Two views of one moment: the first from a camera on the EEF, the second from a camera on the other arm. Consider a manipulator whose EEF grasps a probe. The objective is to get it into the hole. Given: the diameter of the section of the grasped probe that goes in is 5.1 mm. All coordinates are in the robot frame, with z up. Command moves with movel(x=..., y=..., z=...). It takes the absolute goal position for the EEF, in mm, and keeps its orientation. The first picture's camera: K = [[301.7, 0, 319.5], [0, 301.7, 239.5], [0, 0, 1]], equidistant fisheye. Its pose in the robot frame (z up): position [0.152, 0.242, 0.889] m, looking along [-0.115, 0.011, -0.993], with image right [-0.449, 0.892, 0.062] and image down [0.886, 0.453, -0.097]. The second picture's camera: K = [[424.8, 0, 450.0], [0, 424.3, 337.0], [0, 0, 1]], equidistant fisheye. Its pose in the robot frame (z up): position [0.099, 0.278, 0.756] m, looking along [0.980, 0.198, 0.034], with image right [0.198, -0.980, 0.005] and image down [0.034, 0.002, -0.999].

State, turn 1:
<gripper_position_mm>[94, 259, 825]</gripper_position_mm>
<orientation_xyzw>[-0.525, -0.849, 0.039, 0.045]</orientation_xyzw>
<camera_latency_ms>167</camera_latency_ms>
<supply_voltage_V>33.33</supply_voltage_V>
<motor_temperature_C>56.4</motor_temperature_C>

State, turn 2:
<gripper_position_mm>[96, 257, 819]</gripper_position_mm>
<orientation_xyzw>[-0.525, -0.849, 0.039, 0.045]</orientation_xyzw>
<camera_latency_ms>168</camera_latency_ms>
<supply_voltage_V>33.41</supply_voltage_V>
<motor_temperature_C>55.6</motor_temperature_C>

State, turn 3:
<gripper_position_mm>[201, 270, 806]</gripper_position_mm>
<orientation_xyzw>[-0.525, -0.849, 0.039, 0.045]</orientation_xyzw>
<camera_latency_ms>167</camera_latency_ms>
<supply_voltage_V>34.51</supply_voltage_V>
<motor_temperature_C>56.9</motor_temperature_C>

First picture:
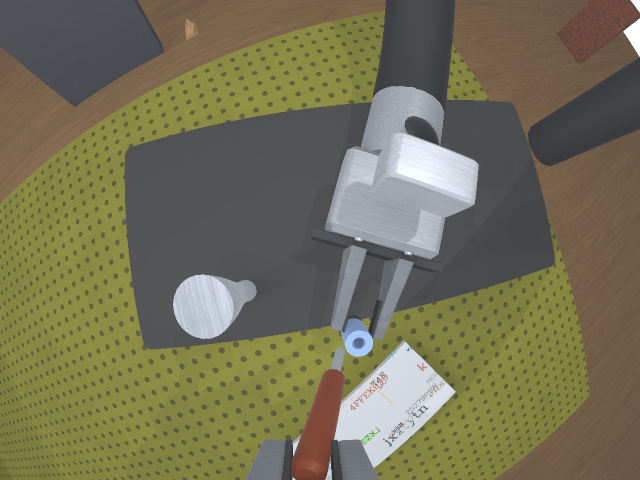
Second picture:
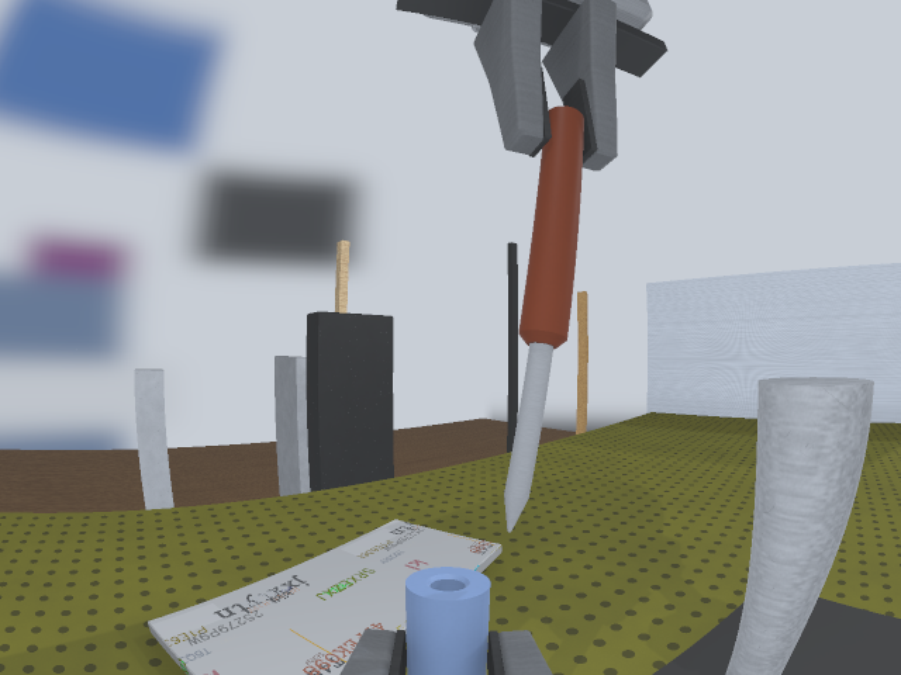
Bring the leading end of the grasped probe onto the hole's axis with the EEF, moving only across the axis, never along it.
movel(x=198, y=282, z=806)

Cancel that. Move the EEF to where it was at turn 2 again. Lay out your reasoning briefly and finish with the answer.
Now at [201, 270, 806]
Move by [-105, -13, 13]
x: 201 - 105 = 96
y: 270 - 13 = 257
z: 806 + 13 = 819
Final answer: movel(x=96, y=257, z=819)

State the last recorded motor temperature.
56.9 C
